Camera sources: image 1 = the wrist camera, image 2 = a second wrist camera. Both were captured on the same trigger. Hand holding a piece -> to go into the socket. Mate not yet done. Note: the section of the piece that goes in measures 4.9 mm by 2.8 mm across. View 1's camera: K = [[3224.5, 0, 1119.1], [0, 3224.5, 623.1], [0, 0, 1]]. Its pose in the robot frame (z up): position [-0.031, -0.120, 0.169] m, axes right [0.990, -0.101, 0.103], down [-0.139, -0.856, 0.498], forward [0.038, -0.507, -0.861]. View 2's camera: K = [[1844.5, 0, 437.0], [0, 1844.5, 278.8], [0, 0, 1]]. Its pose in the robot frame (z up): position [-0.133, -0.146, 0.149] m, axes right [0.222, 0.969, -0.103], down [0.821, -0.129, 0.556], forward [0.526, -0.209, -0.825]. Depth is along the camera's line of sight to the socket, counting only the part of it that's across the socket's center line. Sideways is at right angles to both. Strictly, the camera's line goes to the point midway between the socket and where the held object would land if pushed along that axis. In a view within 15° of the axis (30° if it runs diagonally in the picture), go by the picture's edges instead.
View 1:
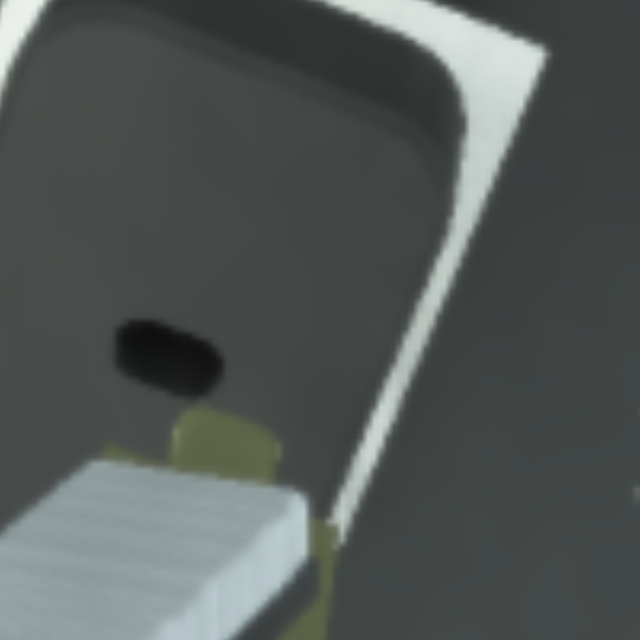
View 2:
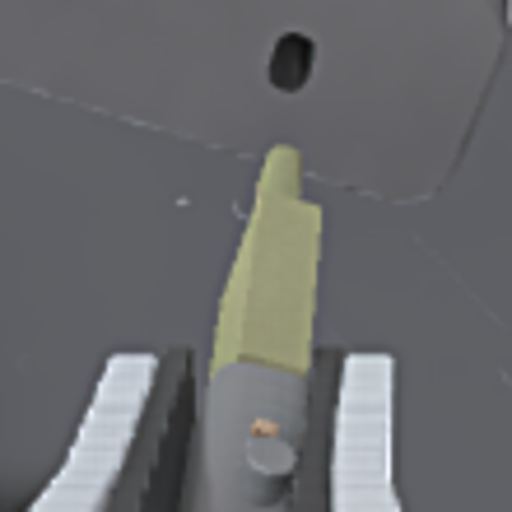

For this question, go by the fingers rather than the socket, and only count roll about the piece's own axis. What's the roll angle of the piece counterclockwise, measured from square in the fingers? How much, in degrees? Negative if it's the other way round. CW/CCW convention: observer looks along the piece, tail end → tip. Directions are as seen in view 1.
-19

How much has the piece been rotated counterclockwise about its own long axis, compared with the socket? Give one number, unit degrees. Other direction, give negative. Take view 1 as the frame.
0
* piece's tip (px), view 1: (226, 441)
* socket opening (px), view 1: (167, 359)
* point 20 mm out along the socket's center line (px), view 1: (112, 517)
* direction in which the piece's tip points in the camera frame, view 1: [-0.17, -0.41, 0.90]
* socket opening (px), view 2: (291, 62)
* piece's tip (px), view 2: (281, 170)
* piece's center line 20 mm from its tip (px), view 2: (261, 329)
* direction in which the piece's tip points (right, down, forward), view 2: [0.00, -0.60, 0.80]
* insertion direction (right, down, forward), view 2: [0.03, -0.58, 0.81]
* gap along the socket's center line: 10.2 mm
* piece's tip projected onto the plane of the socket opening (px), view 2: (292, 105)
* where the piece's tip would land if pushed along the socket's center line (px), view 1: (248, 365)
